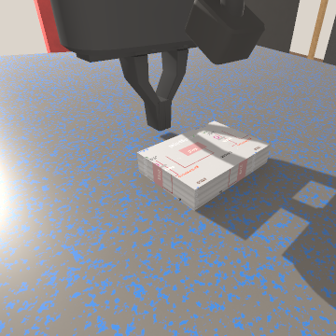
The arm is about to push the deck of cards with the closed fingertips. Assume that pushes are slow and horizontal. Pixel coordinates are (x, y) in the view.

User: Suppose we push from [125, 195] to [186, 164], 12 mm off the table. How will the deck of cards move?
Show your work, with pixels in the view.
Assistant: In the view, it goes mostly right.
The center of mass is at [206, 157].
The push's line passes through the center of mass.
Pushing right, through the center of mass, slides it with almost no turn.
Answer: It slides along with almost no turn.
